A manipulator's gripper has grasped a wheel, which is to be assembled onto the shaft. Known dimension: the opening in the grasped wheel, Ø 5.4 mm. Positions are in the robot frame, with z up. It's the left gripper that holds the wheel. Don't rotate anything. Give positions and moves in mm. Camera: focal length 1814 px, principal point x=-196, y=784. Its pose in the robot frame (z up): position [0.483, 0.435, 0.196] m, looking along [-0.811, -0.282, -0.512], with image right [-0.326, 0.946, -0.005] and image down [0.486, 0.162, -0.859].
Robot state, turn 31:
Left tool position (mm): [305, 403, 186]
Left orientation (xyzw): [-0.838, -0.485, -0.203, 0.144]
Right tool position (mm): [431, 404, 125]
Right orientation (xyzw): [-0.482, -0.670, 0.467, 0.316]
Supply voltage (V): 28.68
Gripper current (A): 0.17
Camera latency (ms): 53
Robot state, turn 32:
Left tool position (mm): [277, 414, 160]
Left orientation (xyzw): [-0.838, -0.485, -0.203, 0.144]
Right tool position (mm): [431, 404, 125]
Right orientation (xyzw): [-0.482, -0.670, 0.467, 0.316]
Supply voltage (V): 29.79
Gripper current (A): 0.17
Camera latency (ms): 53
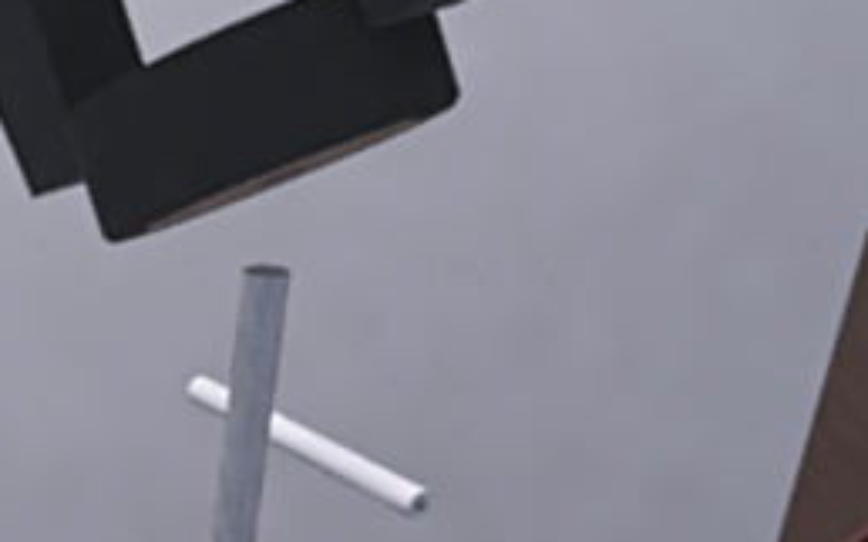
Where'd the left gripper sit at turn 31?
[305, 403, 186]
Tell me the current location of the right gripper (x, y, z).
[431, 404, 125]
